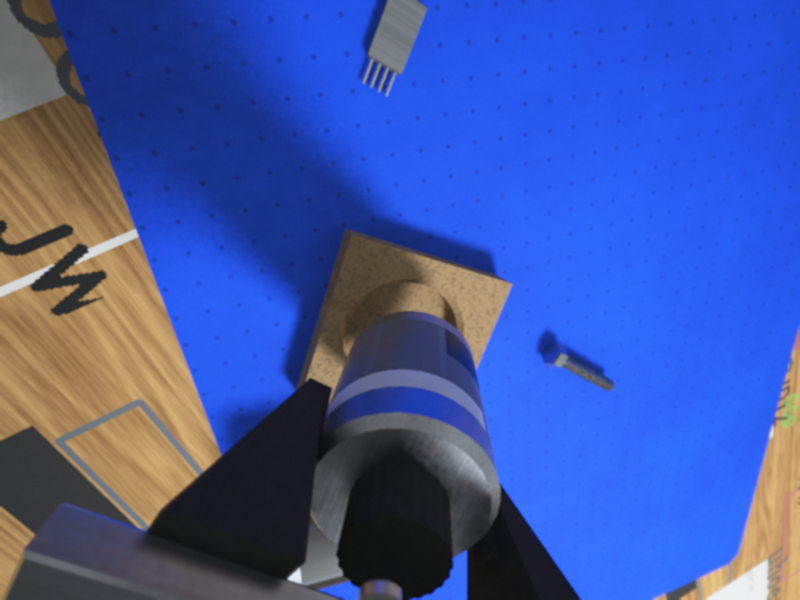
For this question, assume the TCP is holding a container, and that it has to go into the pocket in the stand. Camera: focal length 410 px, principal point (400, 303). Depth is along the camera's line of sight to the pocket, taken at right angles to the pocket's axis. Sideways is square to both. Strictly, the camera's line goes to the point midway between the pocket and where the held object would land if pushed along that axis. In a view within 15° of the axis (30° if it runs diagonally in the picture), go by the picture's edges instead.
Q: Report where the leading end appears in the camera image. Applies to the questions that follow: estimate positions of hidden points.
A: (411, 366)
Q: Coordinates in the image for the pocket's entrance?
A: (404, 341)
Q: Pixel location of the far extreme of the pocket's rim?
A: (430, 382)
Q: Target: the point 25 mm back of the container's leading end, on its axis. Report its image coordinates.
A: (407, 413)
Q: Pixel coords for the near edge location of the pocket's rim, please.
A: (373, 295)
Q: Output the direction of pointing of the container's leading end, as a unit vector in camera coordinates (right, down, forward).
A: [0.07, -0.35, 0.93]
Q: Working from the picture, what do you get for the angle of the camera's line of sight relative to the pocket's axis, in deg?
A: 30
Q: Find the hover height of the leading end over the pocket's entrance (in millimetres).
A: 13.6
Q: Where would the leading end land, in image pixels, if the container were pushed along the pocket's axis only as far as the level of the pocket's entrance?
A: (399, 348)
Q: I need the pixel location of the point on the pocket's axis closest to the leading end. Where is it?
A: (416, 359)
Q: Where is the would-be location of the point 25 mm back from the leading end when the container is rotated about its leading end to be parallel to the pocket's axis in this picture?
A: (439, 410)
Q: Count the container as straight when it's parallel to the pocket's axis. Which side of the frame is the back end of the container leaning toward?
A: Left
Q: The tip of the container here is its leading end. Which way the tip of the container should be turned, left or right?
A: It should be turned to the left.
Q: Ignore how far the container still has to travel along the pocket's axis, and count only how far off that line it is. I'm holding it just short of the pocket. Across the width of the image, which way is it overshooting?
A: To the left.
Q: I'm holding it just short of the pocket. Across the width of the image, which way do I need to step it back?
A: To the right.
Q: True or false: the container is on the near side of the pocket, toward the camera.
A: False
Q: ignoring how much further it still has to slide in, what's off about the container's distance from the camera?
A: it's too far
